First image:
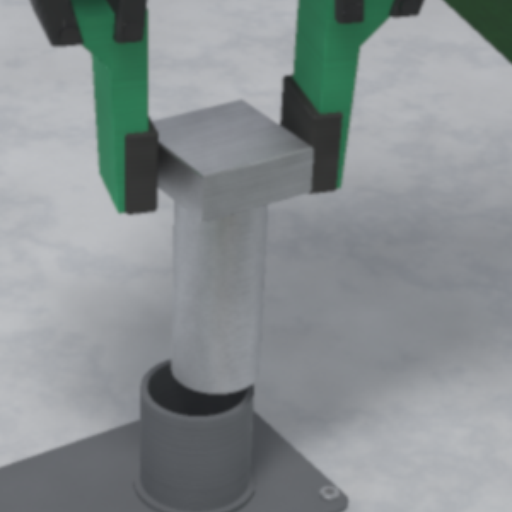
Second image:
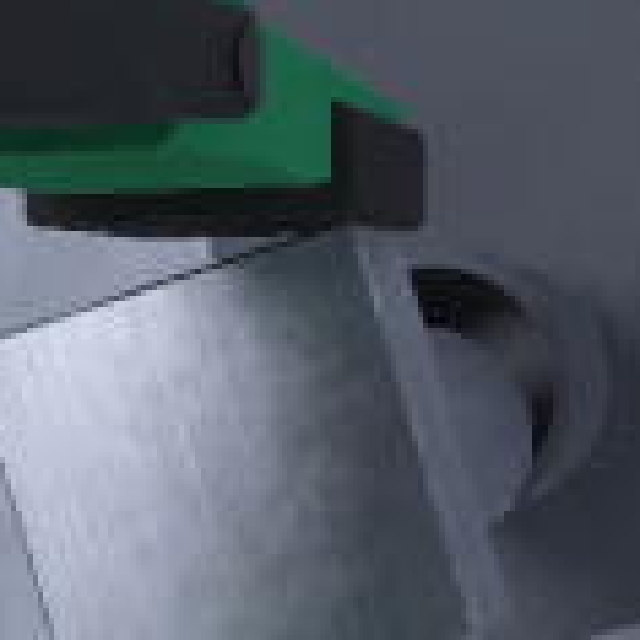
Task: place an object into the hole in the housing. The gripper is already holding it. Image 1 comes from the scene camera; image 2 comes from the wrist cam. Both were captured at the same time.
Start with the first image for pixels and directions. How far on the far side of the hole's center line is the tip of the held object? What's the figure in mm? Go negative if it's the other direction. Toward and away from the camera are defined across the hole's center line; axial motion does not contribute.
1
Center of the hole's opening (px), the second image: (432, 389)
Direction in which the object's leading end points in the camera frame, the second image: [0.22, -0.02, 0.98]
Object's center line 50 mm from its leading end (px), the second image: (296, 468)
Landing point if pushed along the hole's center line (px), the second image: (432, 435)
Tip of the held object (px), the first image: (215, 368)
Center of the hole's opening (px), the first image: (197, 387)
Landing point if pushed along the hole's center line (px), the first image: (215, 384)
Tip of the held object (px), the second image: (421, 438)
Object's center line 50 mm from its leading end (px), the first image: (221, 212)
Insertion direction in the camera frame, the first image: [-0.03, 0.84, 0.55]
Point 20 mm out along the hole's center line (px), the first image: (198, 327)
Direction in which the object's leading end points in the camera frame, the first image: [-0.03, 0.84, 0.55]
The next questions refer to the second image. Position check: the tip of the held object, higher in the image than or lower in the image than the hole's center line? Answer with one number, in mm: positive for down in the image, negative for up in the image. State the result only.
5
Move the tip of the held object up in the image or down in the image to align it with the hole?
Up
